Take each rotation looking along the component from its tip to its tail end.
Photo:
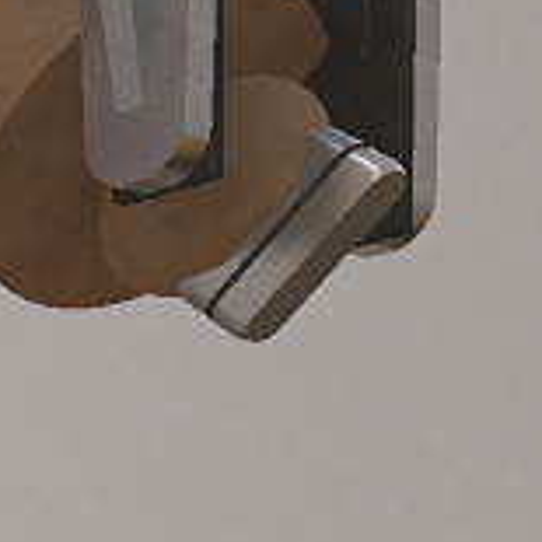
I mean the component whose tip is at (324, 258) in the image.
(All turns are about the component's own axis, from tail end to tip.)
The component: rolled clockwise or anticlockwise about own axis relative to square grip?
Clockwise
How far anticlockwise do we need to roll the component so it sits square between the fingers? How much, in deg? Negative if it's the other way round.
7
